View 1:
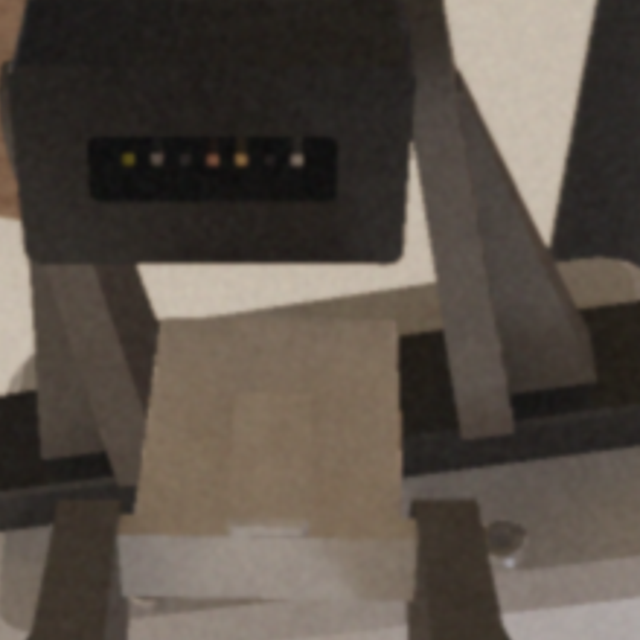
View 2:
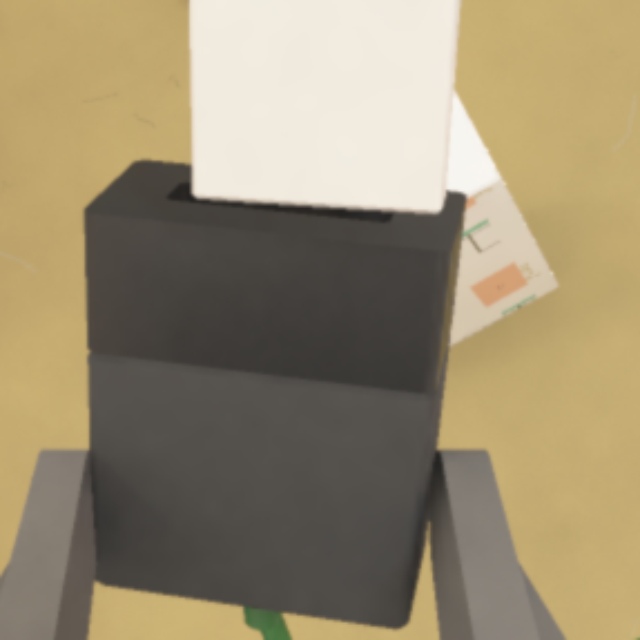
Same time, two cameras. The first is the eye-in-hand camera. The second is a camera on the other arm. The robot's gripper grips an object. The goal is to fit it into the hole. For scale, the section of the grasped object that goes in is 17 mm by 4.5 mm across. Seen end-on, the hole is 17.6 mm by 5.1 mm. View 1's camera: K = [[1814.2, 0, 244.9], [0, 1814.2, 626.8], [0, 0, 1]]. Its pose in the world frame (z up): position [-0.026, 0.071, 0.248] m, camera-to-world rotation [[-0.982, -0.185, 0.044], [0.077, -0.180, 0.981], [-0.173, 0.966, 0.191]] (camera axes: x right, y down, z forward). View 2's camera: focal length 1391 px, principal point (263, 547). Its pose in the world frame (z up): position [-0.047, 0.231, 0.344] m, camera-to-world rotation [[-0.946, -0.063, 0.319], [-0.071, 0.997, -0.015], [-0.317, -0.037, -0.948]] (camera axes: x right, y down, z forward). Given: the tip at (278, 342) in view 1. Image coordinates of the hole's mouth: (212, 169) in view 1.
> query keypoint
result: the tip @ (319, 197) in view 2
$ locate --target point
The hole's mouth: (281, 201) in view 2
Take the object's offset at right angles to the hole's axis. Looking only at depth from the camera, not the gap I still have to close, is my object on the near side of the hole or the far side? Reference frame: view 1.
It's on the far side.

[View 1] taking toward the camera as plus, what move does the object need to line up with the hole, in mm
+12 mm
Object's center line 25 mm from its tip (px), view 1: (267, 562)
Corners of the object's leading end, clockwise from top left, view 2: (206, 180), (446, 196), (440, 215), (191, 199)
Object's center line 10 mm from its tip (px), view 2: (323, 45)
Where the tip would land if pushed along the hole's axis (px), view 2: (315, 256)
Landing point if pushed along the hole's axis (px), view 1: (277, 311)

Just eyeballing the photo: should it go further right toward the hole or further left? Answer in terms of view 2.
It should go further left.

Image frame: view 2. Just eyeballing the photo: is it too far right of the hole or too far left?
It's too far right.
